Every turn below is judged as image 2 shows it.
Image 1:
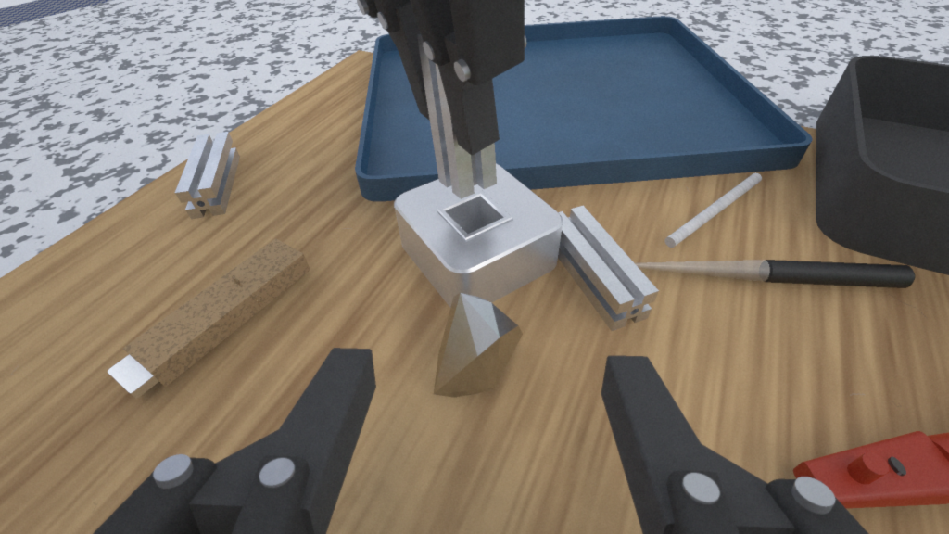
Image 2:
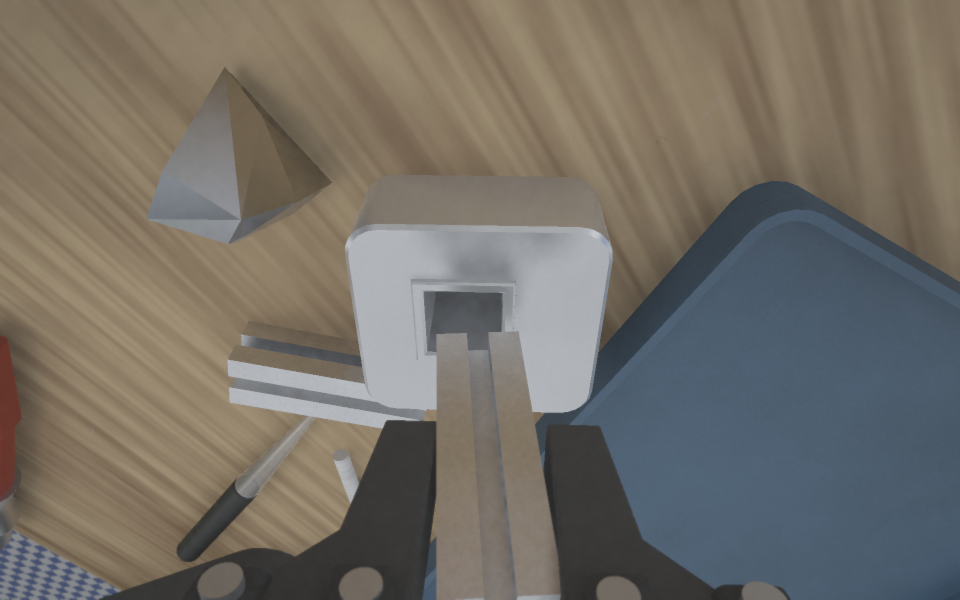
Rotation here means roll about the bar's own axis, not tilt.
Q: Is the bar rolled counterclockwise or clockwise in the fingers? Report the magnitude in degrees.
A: 0 deg
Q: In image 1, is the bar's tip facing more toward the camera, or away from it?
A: Away
